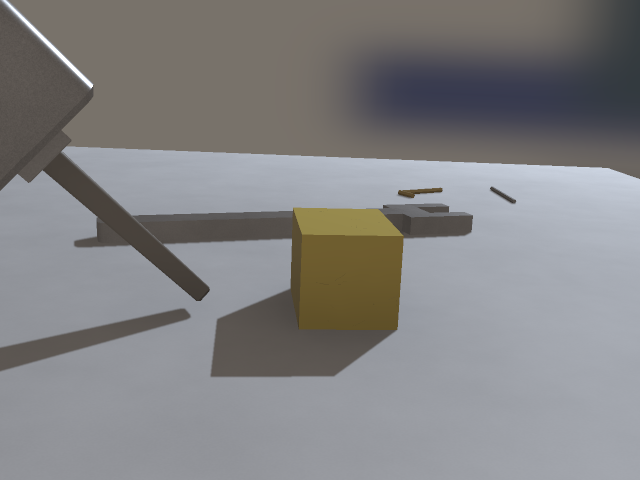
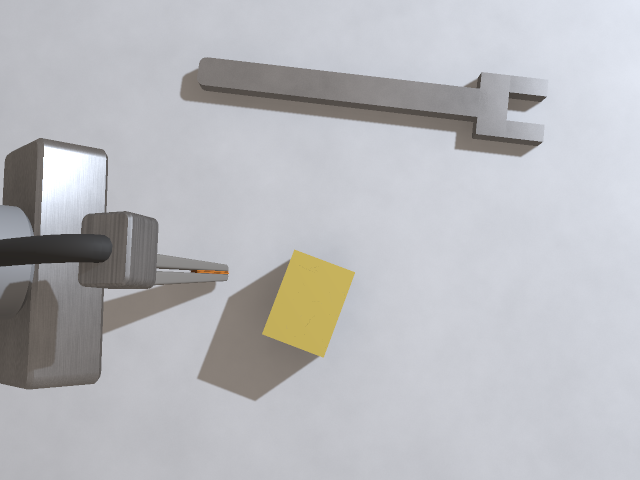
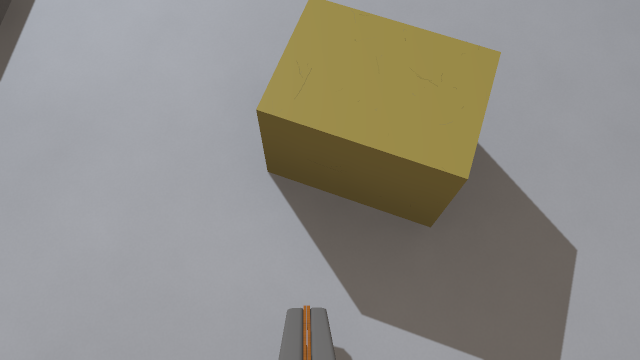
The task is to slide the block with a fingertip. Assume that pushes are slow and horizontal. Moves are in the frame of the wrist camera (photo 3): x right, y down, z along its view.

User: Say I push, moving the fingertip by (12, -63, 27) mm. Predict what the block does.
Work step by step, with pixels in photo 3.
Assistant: The push goes from (306, 317) to (339, 133).
In photo 3, it goes mostly up.
The center of mass is at (373, 117). Projected to the push's height, it's at (368, 137).
The push's line passes left of the center of mass.
Pushing up, left of the center of mass, turns it clockwise.
Answer: It slides, and turns clockwise by about 20° (seen from above).

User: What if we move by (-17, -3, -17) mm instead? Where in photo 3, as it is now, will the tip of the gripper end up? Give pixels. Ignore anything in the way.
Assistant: (248, 323)

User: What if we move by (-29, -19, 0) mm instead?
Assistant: (216, 257)
